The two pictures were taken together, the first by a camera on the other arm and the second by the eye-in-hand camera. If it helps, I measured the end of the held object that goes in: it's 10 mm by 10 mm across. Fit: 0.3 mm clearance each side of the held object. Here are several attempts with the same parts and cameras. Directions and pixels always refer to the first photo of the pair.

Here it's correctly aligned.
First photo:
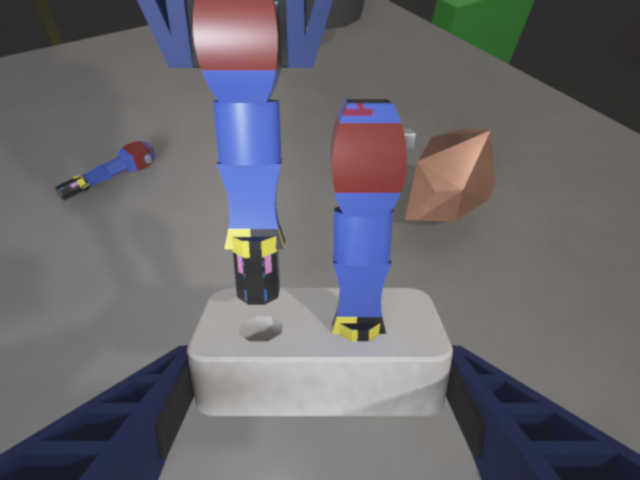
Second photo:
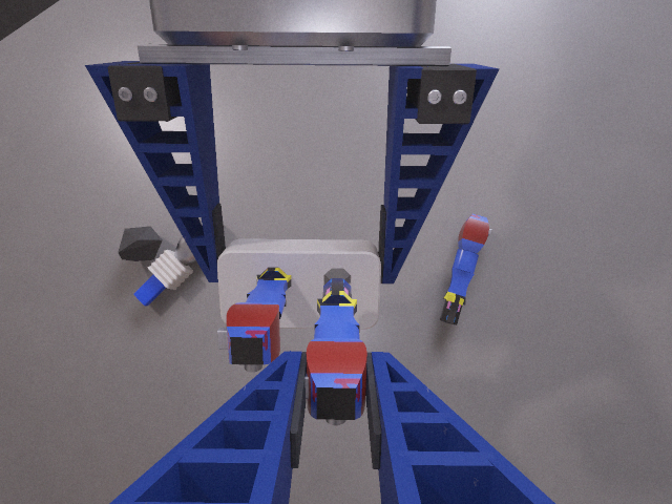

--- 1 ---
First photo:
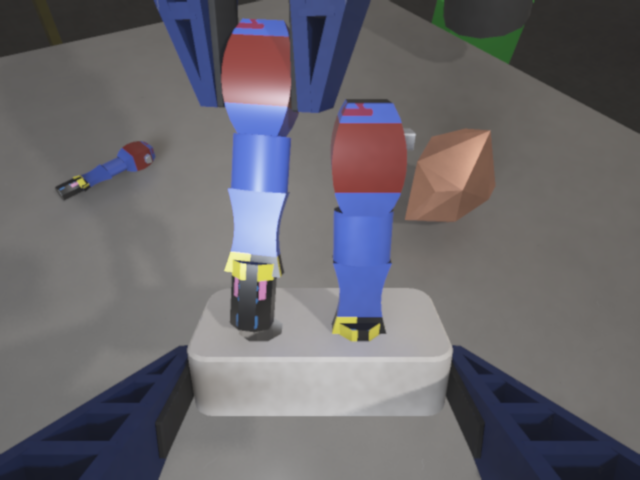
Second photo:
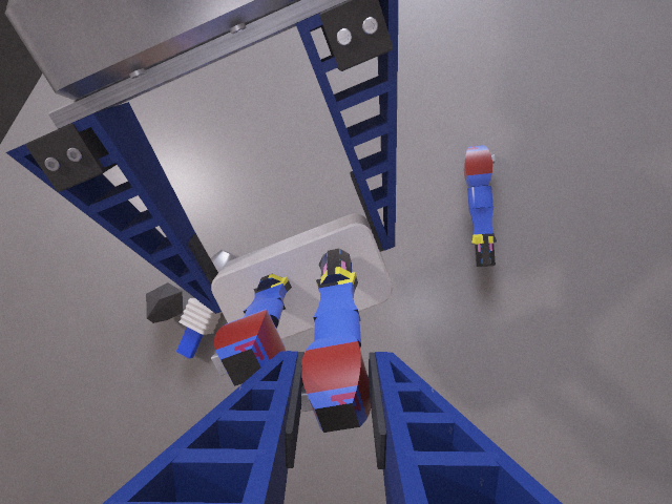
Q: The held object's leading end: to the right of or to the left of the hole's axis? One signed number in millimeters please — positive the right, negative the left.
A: -2
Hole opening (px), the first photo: x=261, y=328
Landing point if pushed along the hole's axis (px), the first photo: x=252, y=333
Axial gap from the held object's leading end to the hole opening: 3 mm

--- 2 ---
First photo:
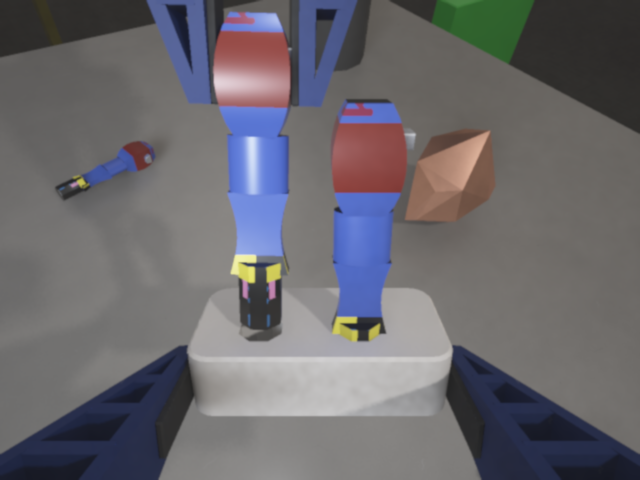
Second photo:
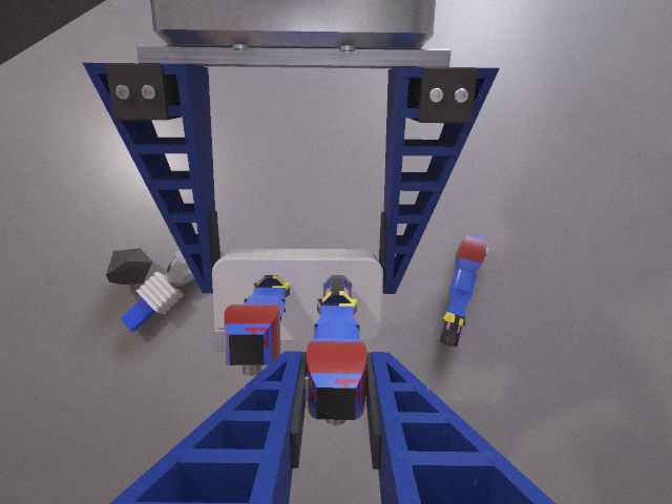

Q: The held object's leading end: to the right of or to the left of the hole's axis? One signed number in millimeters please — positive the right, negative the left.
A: 0
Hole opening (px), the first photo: x=261, y=328
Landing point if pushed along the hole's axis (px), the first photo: x=262, y=329
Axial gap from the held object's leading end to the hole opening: 3 mm

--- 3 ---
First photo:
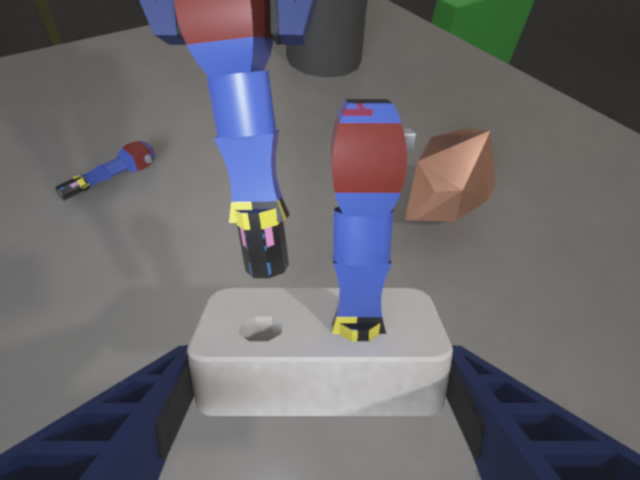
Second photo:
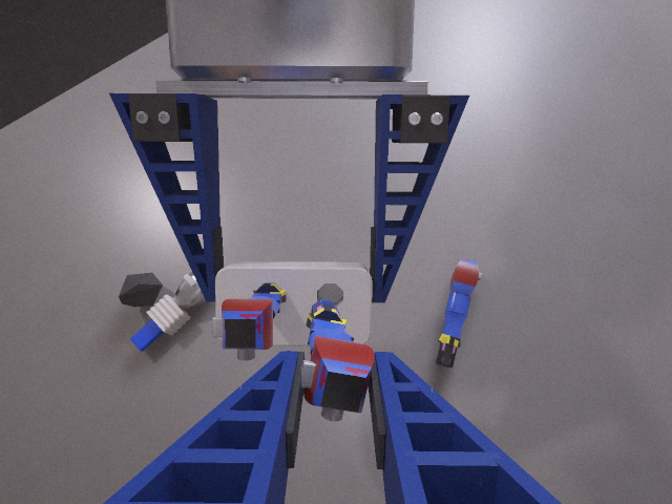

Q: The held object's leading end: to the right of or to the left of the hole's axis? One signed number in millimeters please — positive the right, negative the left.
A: 2
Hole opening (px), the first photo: x=261, y=328
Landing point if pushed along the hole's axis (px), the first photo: x=270, y=321
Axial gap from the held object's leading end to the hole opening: 15 mm

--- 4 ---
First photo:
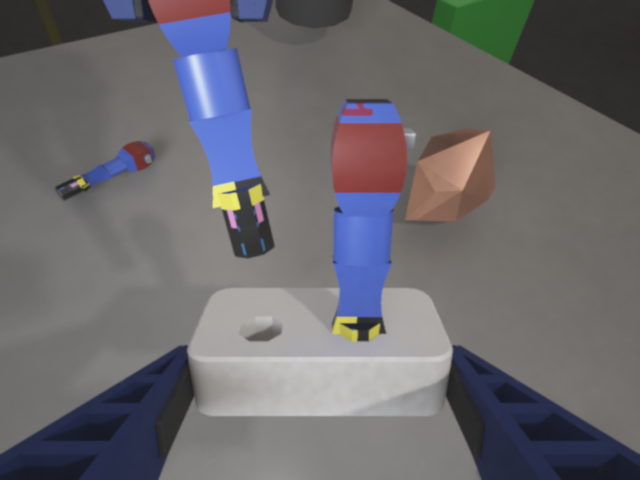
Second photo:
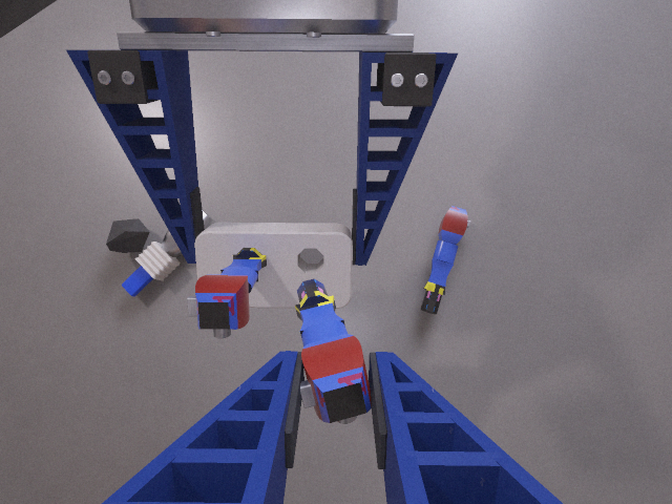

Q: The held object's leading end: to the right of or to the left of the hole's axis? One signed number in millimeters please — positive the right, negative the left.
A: 0
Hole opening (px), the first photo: x=261, y=328
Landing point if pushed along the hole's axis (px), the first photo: x=259, y=315
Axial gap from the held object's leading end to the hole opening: 19 mm
